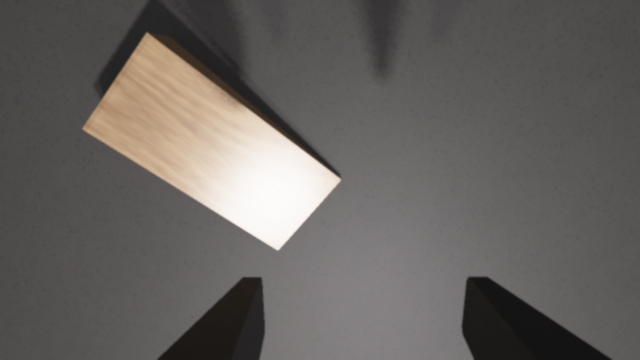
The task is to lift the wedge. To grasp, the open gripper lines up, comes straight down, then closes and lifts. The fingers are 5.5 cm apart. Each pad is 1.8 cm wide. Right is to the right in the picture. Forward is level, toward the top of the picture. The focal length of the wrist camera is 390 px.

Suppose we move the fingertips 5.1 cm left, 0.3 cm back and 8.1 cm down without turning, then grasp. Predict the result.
It slips out as the fingers close.

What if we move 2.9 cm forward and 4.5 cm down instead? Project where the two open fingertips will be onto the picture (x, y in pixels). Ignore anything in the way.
(279, 161) and (429, 160)
